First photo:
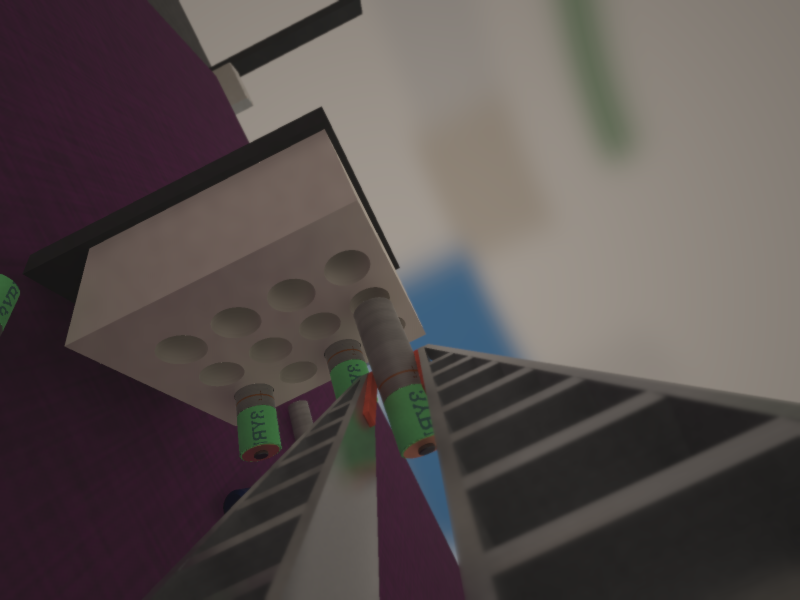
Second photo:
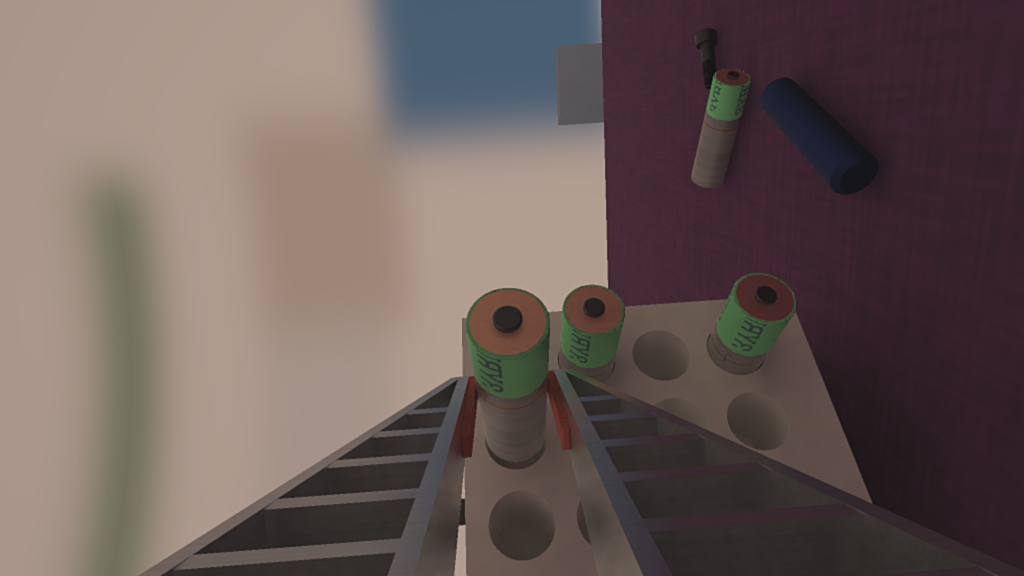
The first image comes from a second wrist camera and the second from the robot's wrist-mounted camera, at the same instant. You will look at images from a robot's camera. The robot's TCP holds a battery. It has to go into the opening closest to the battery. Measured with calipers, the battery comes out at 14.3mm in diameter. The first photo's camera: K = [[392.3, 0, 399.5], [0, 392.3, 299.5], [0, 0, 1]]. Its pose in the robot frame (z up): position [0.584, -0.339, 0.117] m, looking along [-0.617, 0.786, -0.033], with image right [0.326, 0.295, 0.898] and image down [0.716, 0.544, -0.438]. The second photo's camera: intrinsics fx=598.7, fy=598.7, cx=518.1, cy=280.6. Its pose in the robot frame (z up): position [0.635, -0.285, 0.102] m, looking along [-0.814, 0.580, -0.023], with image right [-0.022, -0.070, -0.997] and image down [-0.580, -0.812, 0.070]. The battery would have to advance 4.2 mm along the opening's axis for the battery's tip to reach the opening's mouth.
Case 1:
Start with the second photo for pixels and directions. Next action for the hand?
It's lined up and straight, so slide it straight in.
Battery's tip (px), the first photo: x=373, y=310
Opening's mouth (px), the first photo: x=369, y=302
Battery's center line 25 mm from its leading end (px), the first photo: x=396, y=370
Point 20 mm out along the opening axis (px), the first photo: x=387, y=346
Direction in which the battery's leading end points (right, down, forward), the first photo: [-0.33, -0.72, 0.62]
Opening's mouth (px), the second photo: x=516, y=438
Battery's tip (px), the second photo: x=515, y=432
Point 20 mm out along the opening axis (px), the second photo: x=513, y=404
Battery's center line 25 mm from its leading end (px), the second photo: x=512, y=386
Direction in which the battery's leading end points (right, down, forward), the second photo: [0.02, 0.58, 0.81]
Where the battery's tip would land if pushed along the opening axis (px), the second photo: x=515, y=438
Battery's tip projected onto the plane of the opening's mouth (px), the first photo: x=369, y=302
